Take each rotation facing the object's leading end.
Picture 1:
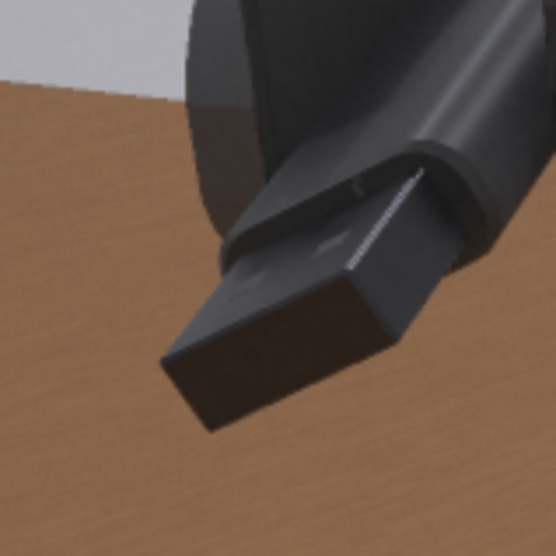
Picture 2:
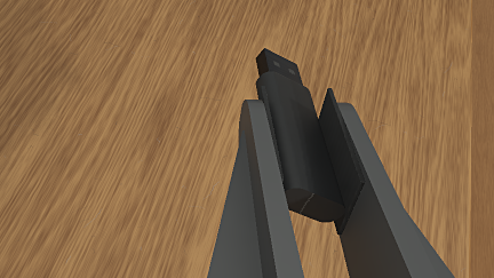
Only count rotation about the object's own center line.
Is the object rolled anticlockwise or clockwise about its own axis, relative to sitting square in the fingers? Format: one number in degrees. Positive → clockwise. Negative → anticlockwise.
-28
